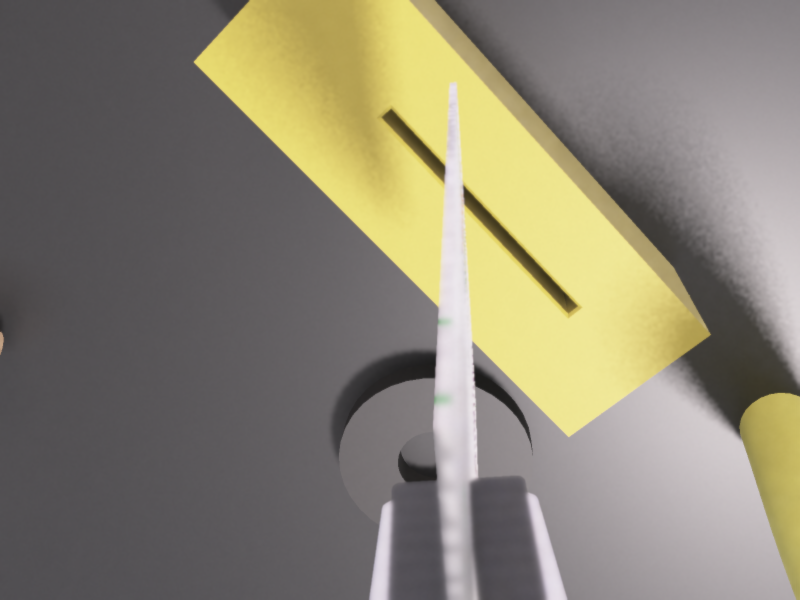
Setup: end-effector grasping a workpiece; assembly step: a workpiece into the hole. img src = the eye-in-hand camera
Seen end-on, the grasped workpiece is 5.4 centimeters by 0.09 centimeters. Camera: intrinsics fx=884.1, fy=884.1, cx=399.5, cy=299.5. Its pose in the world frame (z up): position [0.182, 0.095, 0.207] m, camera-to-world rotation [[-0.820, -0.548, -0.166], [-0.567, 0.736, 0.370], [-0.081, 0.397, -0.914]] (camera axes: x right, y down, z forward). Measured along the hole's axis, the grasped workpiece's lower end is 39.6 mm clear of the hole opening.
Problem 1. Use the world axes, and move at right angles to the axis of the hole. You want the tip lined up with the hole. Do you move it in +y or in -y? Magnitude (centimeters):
+y, 0.3 cm

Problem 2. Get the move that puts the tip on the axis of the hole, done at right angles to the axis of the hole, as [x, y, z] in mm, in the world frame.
[-6.3, 3.2, 0.0]

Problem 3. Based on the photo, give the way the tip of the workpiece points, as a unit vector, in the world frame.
[0.05, -0.03, -1.00]

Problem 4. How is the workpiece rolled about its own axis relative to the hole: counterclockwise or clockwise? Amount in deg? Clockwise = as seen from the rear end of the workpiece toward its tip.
Clockwise, 39°

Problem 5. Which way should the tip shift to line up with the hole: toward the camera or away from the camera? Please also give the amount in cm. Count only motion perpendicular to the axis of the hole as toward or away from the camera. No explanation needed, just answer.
Away, 0.6 cm

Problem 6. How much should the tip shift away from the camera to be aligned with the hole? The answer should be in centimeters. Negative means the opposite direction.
0.6

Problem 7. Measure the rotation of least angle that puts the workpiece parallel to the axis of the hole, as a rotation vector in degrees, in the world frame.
[2, 3, 0]

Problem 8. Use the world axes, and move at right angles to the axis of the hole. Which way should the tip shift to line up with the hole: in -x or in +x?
-x

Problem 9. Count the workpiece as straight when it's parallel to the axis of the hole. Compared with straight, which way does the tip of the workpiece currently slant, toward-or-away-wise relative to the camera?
Toward the camera

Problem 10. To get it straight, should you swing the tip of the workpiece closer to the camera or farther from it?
farther

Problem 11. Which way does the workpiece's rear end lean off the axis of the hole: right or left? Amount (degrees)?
Right, 1°
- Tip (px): (463, 256)
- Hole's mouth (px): (483, 216)
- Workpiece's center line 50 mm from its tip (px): (465, 446)
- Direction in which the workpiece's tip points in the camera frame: [0.06, -0.44, 0.89]
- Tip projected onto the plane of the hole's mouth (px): (466, 185)
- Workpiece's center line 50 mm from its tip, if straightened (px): (456, 425)
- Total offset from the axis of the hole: 0.7 cm
